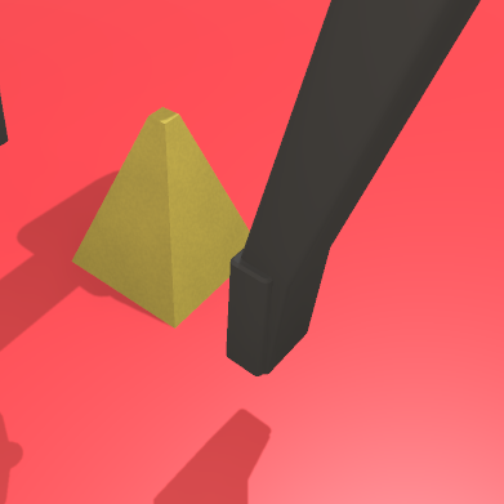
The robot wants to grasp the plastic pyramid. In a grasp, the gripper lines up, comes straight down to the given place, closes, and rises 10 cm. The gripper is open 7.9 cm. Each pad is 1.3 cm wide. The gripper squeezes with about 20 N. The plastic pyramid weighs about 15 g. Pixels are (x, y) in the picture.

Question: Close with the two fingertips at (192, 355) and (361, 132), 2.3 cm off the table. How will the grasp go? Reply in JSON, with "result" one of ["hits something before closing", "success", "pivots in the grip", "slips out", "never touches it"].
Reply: {"result": "never touches it"}
